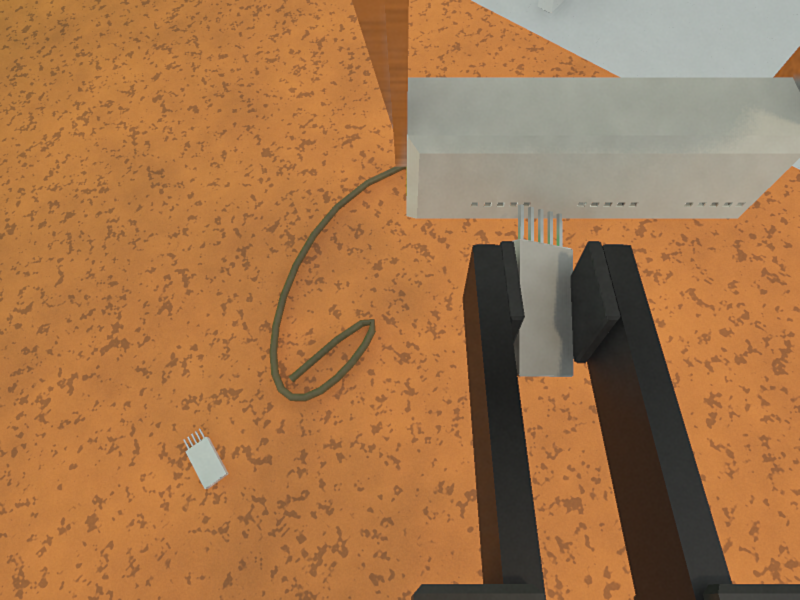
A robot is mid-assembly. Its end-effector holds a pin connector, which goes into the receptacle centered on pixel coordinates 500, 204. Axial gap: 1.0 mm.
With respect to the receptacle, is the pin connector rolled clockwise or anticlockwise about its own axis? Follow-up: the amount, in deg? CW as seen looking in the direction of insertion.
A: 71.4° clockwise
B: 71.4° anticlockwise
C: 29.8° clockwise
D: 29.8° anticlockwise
C
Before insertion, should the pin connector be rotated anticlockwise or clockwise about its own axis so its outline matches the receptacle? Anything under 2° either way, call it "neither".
anticlockwise
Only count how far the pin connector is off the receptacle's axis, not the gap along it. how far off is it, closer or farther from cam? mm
farther, 2.4 mm
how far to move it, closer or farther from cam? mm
closer, 2.4 mm
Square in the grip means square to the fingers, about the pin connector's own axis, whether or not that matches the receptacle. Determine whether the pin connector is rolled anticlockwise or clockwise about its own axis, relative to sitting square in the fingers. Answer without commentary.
clockwise
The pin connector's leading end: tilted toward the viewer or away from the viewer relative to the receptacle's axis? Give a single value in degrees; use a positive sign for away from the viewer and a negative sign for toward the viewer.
-18.2
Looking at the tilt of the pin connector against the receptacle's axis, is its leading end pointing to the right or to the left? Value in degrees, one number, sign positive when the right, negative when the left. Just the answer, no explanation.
7.2
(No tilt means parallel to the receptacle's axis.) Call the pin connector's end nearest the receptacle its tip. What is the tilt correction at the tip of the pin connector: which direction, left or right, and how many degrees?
Left, 7.2°
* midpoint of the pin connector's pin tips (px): [540, 209]
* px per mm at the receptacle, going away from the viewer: 3.0
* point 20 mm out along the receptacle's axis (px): [510, 296]
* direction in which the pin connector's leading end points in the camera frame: [0.04, -0.99, 0.13]
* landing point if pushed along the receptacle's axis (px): [540, 205]
